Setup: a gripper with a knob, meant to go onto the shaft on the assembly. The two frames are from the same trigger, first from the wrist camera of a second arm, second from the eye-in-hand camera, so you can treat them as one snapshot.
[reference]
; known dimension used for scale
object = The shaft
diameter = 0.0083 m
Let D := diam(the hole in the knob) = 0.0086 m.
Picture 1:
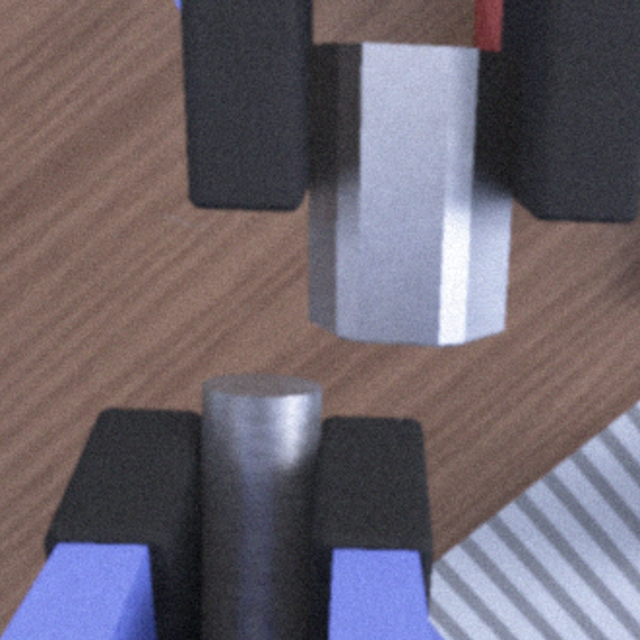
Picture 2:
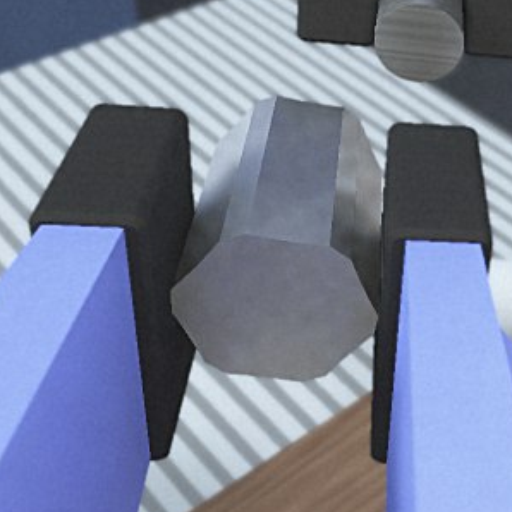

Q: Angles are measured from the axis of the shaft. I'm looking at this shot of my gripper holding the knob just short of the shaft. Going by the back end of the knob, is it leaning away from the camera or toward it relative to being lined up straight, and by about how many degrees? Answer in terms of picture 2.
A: Toward the camera, 4.2°
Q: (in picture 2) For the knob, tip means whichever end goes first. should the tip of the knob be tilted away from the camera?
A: no
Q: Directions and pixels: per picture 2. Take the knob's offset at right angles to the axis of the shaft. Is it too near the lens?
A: No
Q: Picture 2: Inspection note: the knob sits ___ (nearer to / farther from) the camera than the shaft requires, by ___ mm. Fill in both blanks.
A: Farther from, 13.4 mm
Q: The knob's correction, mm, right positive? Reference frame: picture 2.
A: 9.8 mm
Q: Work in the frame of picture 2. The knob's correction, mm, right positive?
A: 9.8 mm
